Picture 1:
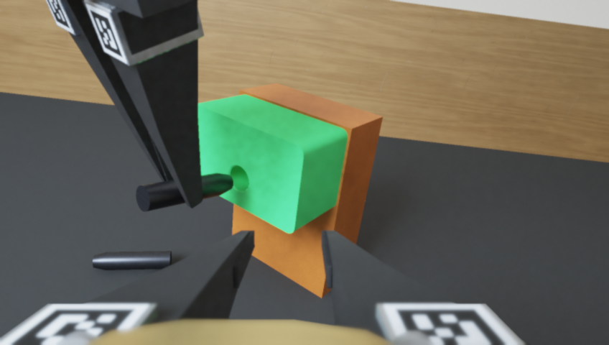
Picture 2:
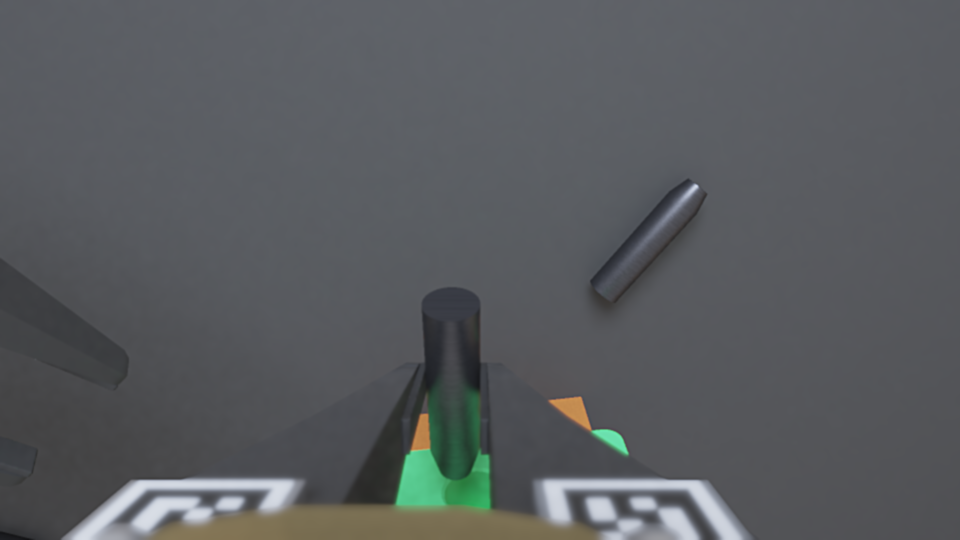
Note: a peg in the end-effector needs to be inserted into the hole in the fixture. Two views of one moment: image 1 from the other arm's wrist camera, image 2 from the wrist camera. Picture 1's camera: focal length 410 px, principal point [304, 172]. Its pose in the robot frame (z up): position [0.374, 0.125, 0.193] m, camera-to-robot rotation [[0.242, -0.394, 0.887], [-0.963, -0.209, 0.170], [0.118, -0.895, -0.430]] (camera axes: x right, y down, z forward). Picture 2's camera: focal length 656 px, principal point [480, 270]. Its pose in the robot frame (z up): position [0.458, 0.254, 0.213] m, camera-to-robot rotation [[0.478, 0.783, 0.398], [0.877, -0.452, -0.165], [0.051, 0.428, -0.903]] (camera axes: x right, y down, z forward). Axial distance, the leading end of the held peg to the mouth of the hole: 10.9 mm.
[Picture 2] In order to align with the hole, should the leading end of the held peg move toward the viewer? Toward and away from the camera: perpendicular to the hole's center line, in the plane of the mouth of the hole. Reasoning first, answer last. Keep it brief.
Picture 2: tip at [455, 466], hole at [473, 490]
Picture 1: tip at [228, 182], hole at [238, 178]
Let g be the gap along the axis, d the offset away from picture 2's camera, and s the offset to the right in picture 2
s ≈ -3.5 mm
In picture 2 it looks 6.0 mm out along the axis: 0.72 g + 0.69 d + 0.01 s = 6.0
In picture 1 it looks -0.4 mm across the axis (down is positive): 0.84 d - 0.54 s = -0.4
Solving: g = 11.0 mm, d = -2.7 mm
Answer: No

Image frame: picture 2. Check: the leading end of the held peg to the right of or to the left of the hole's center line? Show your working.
Tip at [455, 466], hole at [473, 490]
Gap along the axis ≈ 10.9 mm
Pushed straight in, it lands at [460, 499]
Its miss has a component of 13.9 px to the left
Scale that way ≈ 3.97 px/mm
Offset = 13.9 / 3.97 = 3.5 mm
Answer: Left

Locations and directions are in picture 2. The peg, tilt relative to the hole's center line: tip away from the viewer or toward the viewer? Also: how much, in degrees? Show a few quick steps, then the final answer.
Tip at [455, 466]
30 mm back along its center line: [452, 373]
If it were straight, that would be at [440, 363]
The difference has a component of 10.0 px toward the viewer
At about 2.53 px/mm, that's 10.0 / 2.53 = 4.0 mm
Its back end leans asin(4.0 / 30) = 8° that way, so its tip points away from the viewer
Answer: 8° away

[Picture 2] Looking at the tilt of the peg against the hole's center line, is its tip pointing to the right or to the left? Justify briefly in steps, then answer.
Tip at [455, 466]
30 mm back along its center line: [452, 373]
If it were straight, that would be at [440, 363]
The difference has a component of 10.8 px to the right
At about 4.54 px/mm, that's 10.8 / 4.54 = 2.4 mm
Its back end leans asin(2.4 / 30) = 5° that way, so its tip points to the left
Answer: Left
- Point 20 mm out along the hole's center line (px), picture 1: [211, 189]
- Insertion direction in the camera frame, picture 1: [0.60, -0.28, 0.75]
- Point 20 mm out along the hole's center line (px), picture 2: [464, 427]
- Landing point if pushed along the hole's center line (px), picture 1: [243, 176]
